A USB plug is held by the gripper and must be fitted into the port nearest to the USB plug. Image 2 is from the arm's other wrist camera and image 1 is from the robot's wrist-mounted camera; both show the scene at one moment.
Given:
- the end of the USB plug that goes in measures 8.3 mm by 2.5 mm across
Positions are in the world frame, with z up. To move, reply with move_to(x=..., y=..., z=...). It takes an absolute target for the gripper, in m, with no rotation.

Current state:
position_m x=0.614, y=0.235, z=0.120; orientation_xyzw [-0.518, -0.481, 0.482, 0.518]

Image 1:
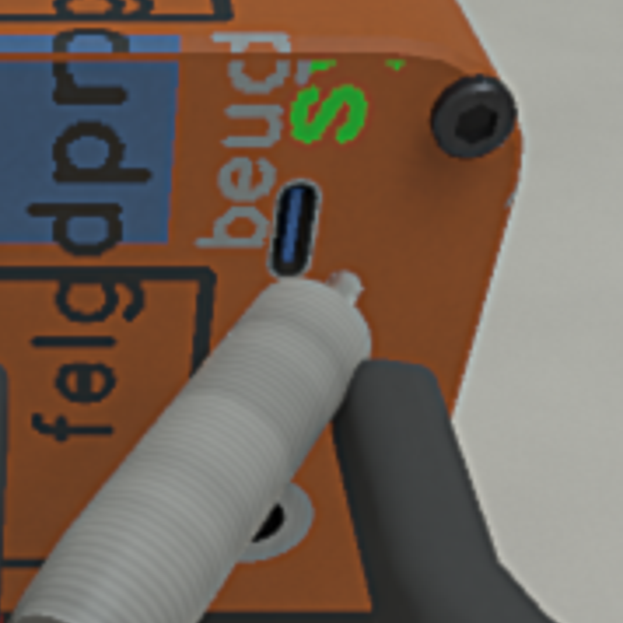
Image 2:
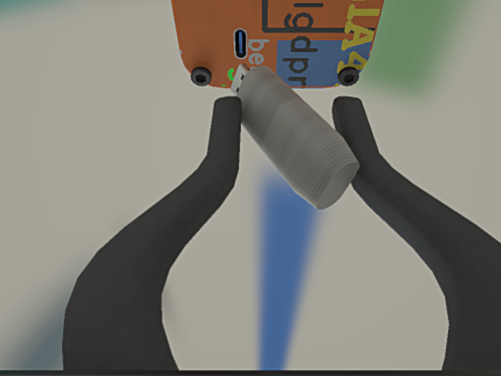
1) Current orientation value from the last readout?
[-0.518, -0.481, 0.482, 0.518]
